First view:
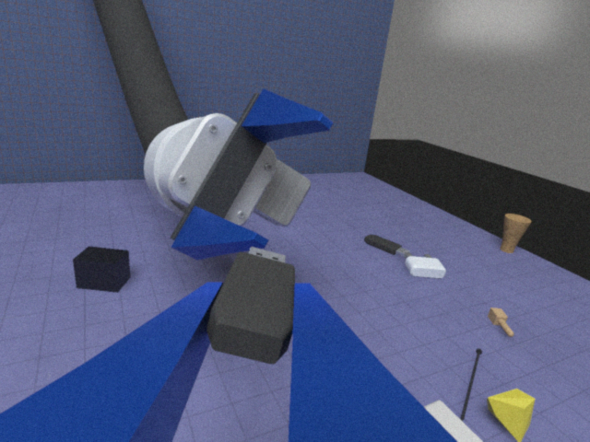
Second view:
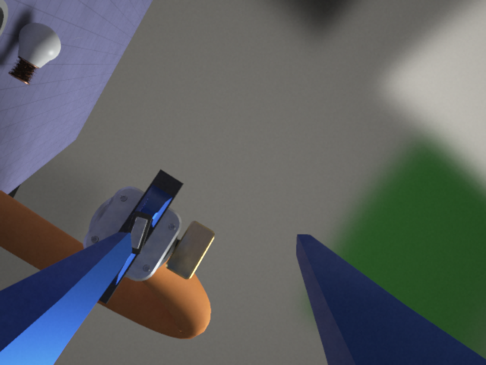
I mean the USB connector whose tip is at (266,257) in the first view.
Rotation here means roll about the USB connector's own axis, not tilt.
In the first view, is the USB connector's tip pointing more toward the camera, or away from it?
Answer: Away

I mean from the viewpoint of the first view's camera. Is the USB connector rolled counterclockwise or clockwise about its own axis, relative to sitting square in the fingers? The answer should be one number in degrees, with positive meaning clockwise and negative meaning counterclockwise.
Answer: 15
